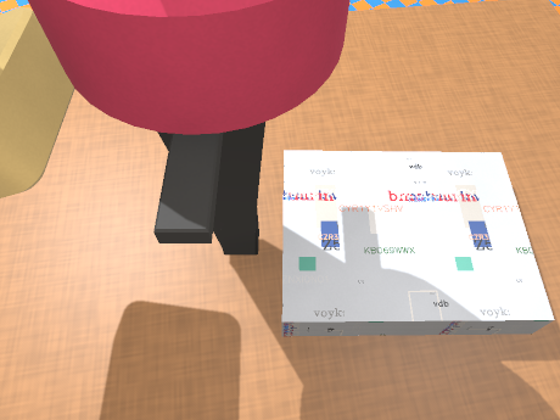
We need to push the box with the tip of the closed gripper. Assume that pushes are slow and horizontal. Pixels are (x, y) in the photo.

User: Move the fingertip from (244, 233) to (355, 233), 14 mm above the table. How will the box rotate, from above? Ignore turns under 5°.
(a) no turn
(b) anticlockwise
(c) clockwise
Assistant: a
